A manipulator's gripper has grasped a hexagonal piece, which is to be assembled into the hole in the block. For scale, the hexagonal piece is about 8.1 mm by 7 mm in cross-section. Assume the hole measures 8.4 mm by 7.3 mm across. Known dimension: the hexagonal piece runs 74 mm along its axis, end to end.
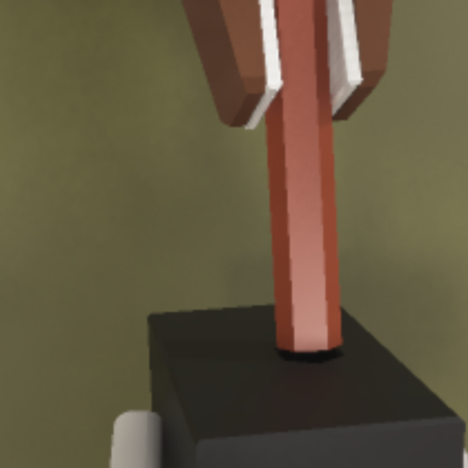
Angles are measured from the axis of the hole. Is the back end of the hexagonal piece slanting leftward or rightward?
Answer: It slants leftward.

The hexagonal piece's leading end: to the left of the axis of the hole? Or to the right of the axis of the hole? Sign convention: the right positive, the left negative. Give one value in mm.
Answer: 0.0

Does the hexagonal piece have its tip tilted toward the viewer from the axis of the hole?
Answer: yes

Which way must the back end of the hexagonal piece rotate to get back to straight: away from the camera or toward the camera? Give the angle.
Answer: Toward the camera, 9°

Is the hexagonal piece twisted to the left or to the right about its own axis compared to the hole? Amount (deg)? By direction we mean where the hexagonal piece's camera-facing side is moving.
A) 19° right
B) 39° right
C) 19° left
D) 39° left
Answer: A

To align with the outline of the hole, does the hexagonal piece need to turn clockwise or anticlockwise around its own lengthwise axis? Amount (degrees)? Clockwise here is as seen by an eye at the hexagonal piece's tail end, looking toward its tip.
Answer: 19° clockwise

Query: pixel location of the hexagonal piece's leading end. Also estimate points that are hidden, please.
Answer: [309, 345]

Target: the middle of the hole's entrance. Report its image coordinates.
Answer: [309, 351]

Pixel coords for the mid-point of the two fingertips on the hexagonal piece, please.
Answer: [299, 107]

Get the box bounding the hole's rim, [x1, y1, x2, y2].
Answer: [277, 341, 341, 362]

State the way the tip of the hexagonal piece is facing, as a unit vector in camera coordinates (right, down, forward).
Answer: [0.06, 0.99, 0.13]

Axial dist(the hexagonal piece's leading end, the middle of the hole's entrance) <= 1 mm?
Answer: yes

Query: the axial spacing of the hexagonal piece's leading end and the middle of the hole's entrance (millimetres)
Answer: 0.8

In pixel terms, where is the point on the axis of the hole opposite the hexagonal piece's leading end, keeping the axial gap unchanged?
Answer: [309, 345]

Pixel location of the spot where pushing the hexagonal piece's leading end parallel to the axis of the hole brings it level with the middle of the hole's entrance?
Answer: [309, 351]

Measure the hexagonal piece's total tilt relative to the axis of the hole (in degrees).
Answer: 9
